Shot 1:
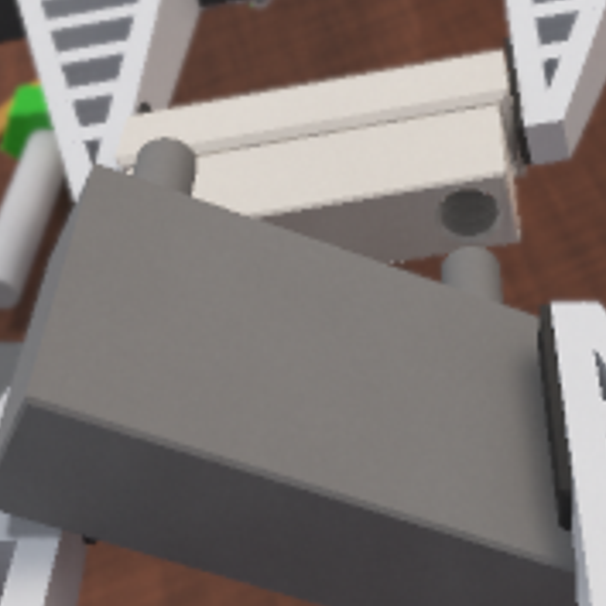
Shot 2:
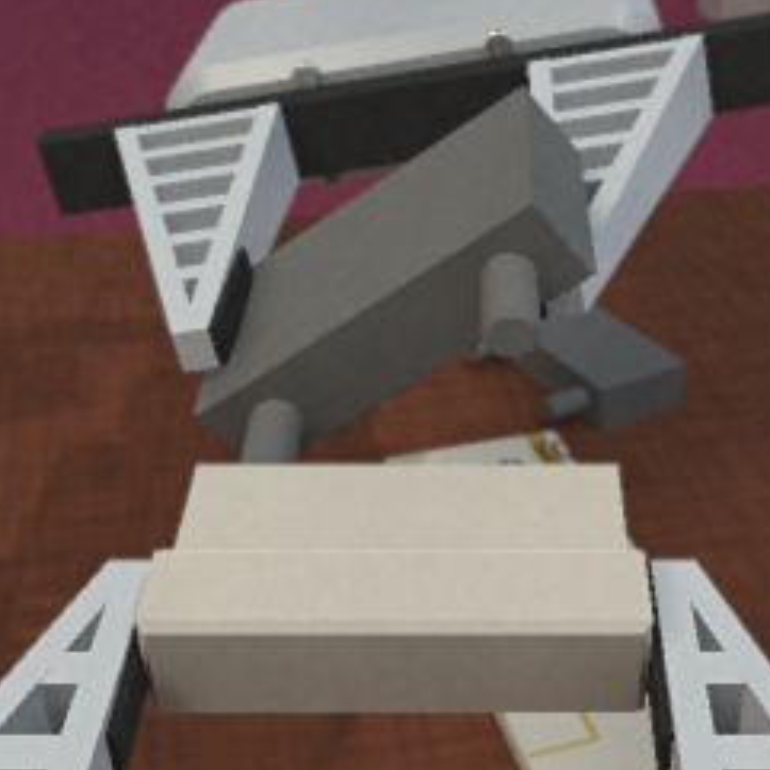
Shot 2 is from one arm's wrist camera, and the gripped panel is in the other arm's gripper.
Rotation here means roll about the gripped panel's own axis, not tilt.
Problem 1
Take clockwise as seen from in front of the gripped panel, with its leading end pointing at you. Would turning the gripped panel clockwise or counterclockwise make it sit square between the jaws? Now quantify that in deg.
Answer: Clockwise, 27 deg
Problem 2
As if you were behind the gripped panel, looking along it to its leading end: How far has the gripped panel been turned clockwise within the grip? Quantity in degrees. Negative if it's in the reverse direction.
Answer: +27
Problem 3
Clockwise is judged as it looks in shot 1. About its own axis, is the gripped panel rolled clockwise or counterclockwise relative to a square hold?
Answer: Clockwise
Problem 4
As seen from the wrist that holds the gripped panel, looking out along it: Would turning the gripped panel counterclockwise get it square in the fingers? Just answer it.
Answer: Yes
